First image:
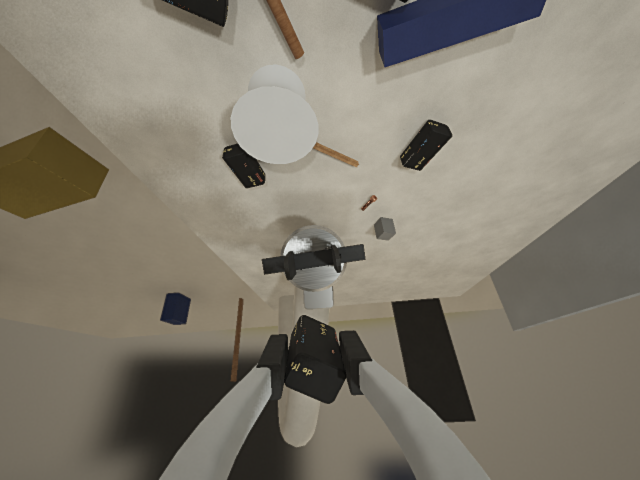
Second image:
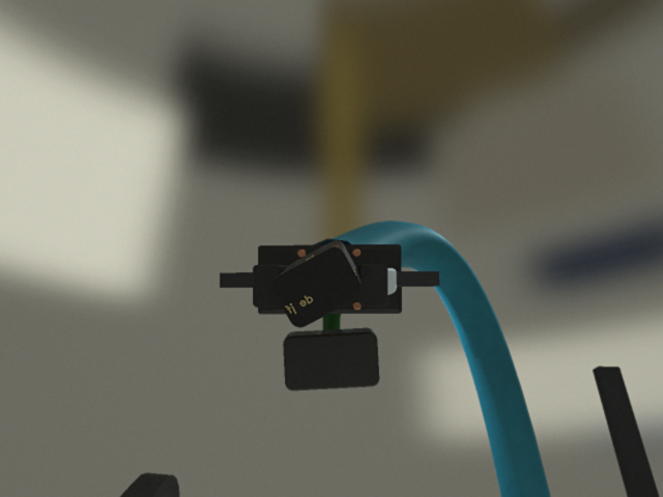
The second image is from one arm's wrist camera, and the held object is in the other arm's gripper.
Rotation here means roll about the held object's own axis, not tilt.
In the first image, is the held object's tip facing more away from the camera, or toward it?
Away
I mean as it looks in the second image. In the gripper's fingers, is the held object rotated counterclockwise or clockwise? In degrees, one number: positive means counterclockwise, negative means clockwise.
28
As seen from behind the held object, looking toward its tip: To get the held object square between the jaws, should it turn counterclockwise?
Yes
